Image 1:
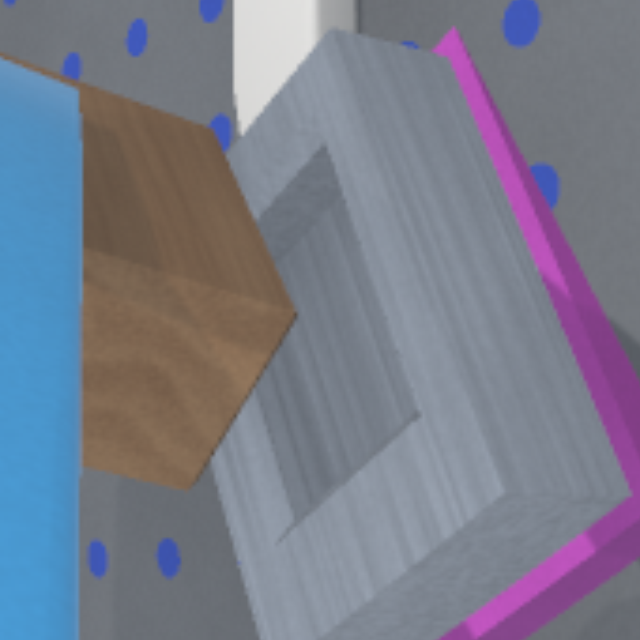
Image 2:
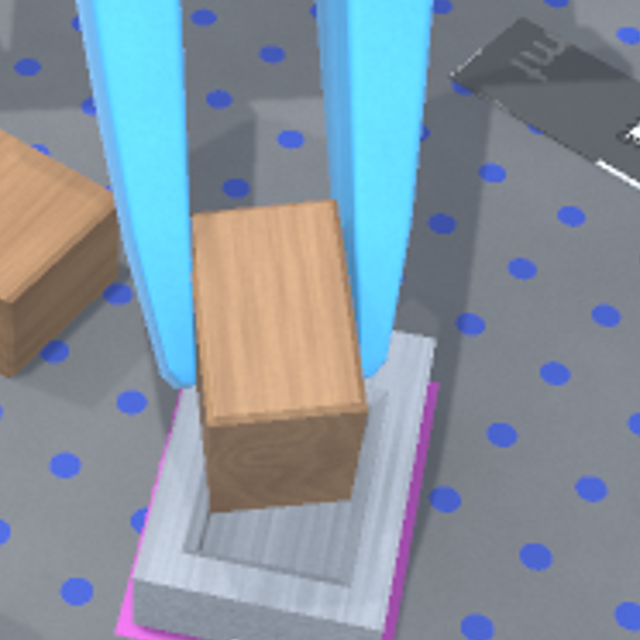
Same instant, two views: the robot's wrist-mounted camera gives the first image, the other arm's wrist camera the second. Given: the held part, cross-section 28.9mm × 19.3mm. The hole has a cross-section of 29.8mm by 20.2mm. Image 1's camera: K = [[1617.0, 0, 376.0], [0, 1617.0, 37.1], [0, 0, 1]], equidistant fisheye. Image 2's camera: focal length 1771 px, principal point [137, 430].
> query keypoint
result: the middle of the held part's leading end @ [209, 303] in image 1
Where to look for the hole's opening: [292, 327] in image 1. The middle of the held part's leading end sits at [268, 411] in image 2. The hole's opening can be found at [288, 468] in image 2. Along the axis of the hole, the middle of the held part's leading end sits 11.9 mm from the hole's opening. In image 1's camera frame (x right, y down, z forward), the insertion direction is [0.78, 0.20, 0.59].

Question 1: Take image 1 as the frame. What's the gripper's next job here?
Tilt the held part's rear end 8° down in the image and 6° closer to the camera, pivoting on its leading end. Twist it 18° clockwise, as seen from its rear end. Move the held part 1.3 mm down in the image and 4.0 mm farther from the camera. Then push it straight in.
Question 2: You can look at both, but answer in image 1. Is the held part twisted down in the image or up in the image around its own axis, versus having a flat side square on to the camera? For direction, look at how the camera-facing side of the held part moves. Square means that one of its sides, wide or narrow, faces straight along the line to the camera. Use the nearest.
down
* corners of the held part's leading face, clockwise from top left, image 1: [219, 143], [297, 316], [198, 479], [137, 292]
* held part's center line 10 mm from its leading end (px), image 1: [106, 272]
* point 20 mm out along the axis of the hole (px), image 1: [104, 304]
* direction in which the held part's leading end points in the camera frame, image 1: [0.82, 0.33, 0.47]
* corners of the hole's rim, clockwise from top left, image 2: [240, 372], [373, 398], [338, 572], [198, 543]
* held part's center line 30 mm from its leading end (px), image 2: [273, 321]
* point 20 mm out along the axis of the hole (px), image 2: [298, 394]
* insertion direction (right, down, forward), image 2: [0.00, 0.52, 0.85]
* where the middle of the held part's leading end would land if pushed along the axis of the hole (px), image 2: [263, 455]
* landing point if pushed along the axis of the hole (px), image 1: [318, 317]
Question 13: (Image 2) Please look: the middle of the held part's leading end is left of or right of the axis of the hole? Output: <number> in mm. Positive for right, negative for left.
-3.8
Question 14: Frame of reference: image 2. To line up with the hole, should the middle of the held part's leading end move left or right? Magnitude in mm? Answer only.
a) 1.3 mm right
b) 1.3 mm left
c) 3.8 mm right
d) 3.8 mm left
c
